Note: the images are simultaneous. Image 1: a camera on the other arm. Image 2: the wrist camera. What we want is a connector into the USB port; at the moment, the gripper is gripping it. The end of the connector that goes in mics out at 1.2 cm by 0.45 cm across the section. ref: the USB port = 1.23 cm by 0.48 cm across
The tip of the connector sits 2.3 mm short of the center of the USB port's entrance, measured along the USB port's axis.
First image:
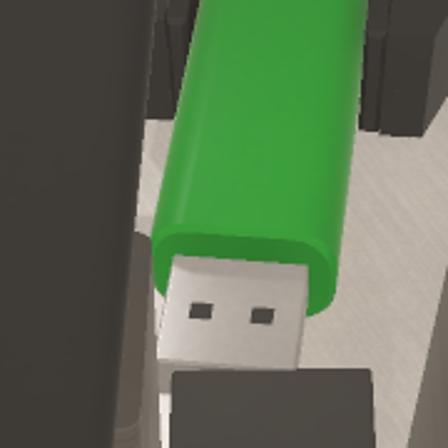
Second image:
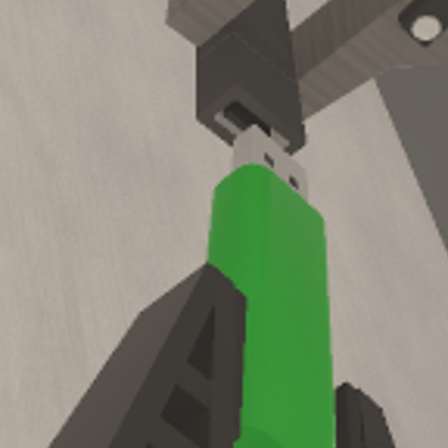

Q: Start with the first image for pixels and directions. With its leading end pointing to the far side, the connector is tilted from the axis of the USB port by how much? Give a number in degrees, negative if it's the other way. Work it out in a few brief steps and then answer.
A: Leading end at (223, 384)
30 mm back along its center line: (265, 134)
If it were straight, that would be at (227, 132)
The difference has a component of 0.1 px to the near side
At about 9.02 px/mm, that's 0.1 / 9.02 = 0.0 mm
Its rear end leans asin(0.0 / 30) = 0° that way
Answer: 0
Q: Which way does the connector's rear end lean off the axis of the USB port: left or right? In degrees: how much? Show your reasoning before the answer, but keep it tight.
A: Leading end at (223, 384)
30 mm back along its center line: (265, 134)
If it were straight, that would be at (227, 132)
The difference has a component of 38.2 px right
At about 10.49 px/mm, that's 38.2 / 10.49 = 3.6 mm
Its rear end leans asin(3.6 / 30) = 7° that way, so its leading end points left
Answer: Right, 7°
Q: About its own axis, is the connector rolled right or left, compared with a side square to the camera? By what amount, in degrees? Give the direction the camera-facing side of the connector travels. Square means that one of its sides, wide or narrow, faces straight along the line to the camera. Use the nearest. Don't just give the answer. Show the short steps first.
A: Across its leading end, its midline runs from (154, 378) to (294, 389)
Square to the camera, that would run from (154, 371) to (293, 396)
So it's rolled about 9° left
Answer: Left, 9°
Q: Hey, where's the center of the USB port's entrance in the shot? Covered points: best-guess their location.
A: (271, 404)
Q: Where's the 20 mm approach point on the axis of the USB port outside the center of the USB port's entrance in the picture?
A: (270, 227)
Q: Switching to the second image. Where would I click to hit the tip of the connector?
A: (270, 155)
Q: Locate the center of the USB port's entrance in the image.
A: (252, 130)
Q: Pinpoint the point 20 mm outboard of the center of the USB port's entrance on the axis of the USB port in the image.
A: (259, 230)
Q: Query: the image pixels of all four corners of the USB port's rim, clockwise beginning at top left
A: (212, 117), (235, 99), (290, 143), (267, 160)
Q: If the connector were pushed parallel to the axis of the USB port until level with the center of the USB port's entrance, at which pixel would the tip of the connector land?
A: (269, 145)
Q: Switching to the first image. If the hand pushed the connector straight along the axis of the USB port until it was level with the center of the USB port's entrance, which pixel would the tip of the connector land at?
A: (223, 405)
